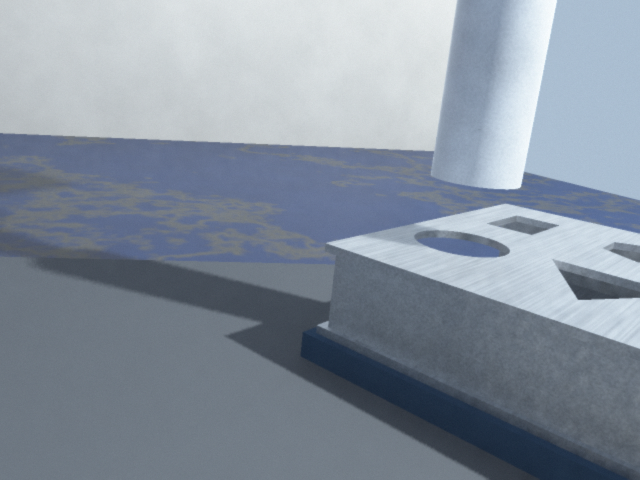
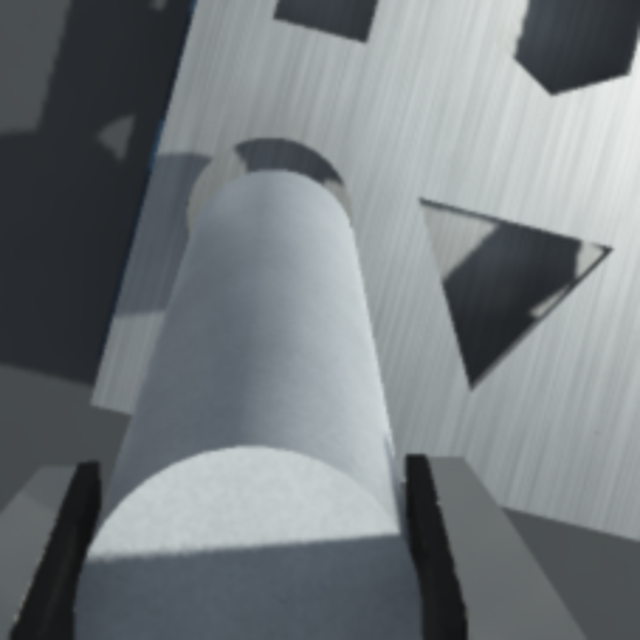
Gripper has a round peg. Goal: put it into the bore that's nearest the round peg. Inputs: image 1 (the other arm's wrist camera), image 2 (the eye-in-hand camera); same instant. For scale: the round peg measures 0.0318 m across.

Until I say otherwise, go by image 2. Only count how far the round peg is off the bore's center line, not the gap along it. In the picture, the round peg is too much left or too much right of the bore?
Too much right
